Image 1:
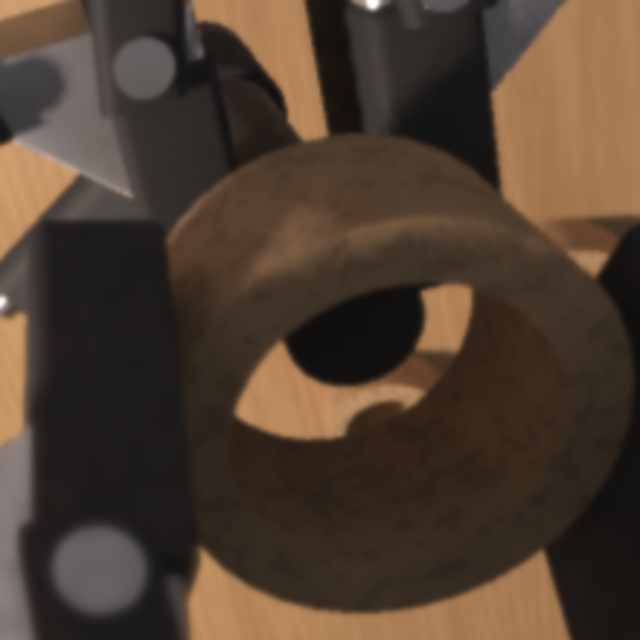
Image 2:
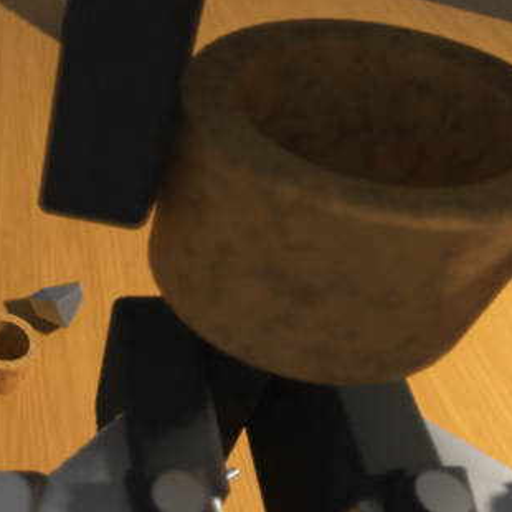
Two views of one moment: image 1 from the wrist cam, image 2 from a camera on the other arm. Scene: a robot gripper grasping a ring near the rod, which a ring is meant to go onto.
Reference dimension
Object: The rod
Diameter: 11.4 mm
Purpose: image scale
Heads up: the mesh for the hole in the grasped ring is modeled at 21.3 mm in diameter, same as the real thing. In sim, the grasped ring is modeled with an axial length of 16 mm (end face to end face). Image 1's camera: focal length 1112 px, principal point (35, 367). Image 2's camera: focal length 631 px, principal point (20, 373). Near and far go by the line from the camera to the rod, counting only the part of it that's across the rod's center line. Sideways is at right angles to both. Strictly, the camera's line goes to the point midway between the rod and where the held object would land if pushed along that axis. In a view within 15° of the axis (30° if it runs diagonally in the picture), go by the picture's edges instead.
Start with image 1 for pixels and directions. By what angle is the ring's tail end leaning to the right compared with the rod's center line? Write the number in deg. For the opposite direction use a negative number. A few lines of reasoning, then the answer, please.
Leading end at (331, 321)
10 mm back along its center line: (368, 385)
If it were straight, that would be at (368, 385)
The difference has a component of 0.1 px to the left
At about 14.94 px/mm, that's 0.1 / 14.94 = 0.0 mm
Its tail end leans asin(0.0 / 10) = 0° that way
Answer: 0

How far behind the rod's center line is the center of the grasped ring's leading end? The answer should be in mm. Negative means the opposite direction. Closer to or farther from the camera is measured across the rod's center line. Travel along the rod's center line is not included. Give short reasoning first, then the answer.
Image 1: leading end at (331, 321), rod at (354, 325)
Image 2: leading end at (300, 265), rod at (259, 270)
Let g be the gap along the axis, d the offset away from image 1's camera, and s the offset to the right in image 1
s ≈ -1.3 mm
In image 1 it looks -1.2 mm out along the axis: 0.52 g + 0.85 d + 0.01 s = -1.2
In image 2 it looks 1.7 mm out along the axis: 0.77 g + 0.45 d - 0.45 s = 1.7
Solving: g = 3.5 mm, d = -3.6 mm
Answer: -3.6
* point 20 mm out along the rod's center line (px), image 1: (439, 463)
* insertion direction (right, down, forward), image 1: [-0.02, -0.48, 0.88]
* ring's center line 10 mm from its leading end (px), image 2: (342, 176)
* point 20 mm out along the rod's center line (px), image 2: (334, 83)
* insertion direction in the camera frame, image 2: [0.00, 0.61, 0.79]
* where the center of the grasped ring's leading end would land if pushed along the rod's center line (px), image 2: (288, 290)
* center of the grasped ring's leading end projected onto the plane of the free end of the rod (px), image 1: (320, 302)
